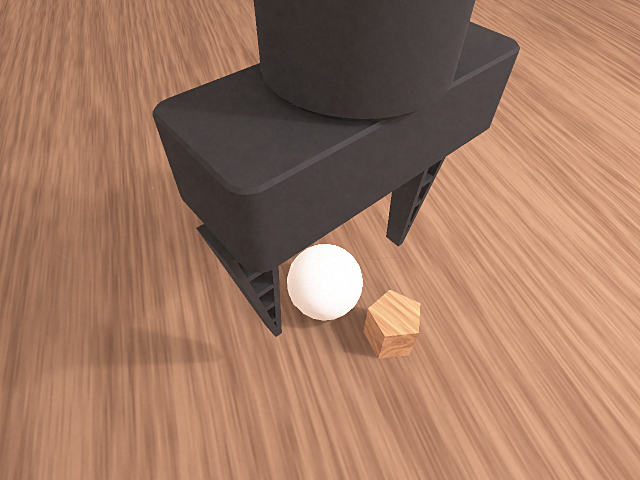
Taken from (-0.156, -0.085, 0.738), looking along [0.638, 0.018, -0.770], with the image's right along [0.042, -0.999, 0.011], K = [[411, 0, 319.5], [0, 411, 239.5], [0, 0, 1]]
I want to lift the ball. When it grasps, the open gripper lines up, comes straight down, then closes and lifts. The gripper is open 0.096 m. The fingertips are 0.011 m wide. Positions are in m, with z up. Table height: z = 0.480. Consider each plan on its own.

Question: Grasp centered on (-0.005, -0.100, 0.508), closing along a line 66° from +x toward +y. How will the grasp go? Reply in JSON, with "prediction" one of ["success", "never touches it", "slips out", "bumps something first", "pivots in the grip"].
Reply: {"prediction": "bumps something first"}

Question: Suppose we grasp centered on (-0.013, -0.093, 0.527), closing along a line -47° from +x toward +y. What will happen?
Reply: It slips out as the fingers close.
